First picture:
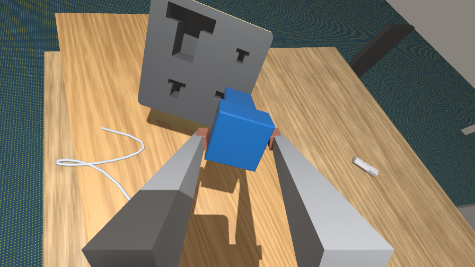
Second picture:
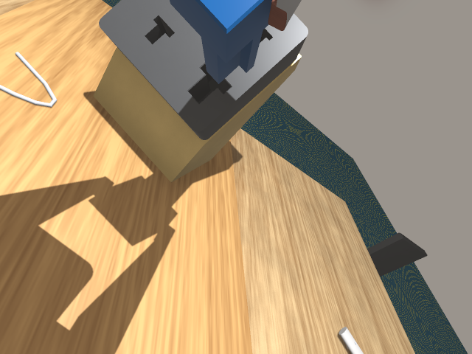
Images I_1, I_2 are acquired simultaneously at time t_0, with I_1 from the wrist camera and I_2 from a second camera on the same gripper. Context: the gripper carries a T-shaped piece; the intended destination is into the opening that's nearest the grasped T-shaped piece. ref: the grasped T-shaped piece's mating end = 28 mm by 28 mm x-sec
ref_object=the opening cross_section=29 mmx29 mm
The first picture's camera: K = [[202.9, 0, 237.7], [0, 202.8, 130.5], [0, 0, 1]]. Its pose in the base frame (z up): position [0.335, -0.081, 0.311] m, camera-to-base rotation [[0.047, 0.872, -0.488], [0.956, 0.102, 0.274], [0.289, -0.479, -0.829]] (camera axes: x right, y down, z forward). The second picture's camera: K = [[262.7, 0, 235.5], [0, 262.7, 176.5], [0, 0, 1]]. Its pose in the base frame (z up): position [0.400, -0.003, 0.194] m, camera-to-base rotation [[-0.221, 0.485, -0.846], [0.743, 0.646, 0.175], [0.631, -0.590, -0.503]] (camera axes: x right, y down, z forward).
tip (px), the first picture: (234, 102)
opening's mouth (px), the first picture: (224, 105)
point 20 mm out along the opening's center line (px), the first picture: (223, 112)
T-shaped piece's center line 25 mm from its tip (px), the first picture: (235, 111)
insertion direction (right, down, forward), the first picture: [0.00, -0.46, 0.89]
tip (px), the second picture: (226, 64)
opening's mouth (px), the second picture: (206, 85)
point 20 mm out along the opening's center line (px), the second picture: (203, 75)
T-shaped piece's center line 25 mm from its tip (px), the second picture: (227, 47)
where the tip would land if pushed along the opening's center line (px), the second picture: (227, 78)
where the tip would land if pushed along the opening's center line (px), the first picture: (234, 95)

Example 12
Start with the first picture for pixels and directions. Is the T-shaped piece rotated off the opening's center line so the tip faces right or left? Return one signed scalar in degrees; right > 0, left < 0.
-3

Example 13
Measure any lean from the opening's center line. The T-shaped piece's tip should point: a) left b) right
b

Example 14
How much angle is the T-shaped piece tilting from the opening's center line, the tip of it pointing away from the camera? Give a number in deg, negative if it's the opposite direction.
1

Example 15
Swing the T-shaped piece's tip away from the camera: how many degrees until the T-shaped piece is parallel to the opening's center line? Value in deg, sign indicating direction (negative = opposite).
-1

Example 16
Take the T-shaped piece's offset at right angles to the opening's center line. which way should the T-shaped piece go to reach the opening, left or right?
left

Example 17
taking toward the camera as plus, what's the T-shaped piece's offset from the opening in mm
+15 mm
